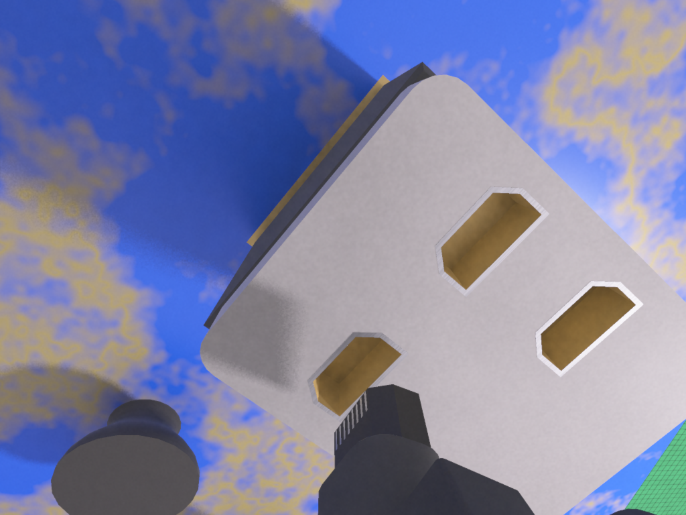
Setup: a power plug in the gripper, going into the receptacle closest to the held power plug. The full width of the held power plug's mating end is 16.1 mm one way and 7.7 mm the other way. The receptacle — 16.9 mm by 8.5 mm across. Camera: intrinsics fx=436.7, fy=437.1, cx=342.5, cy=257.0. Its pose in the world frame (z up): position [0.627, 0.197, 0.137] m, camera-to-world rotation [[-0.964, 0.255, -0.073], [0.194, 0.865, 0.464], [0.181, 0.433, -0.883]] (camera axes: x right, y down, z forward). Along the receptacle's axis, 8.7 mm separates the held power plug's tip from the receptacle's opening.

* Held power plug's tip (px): (371, 417)
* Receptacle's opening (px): (352, 372)
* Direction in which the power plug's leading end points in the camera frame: [-0.03, -0.50, 0.87]
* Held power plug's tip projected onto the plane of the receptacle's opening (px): (367, 385)

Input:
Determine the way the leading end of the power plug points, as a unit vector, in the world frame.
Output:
[-0.16, -0.03, -0.99]

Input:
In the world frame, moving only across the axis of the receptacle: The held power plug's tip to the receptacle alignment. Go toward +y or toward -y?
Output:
-y

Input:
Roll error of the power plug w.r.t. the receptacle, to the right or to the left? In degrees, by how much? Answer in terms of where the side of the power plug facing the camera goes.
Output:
13° left

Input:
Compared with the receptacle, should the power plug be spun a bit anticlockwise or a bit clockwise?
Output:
clockwise

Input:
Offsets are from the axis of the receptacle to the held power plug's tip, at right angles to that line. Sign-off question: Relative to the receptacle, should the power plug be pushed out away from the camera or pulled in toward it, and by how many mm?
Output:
In toward the camera, 2.8 mm

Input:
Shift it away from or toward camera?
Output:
Toward

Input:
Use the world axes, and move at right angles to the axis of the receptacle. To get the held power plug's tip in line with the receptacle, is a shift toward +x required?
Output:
Yes

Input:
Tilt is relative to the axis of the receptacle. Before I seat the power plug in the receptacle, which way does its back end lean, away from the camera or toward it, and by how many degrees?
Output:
Away from the camera, by 12 degrees.

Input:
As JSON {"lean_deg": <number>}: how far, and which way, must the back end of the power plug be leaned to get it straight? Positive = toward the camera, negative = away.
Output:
{"lean_deg": 12}
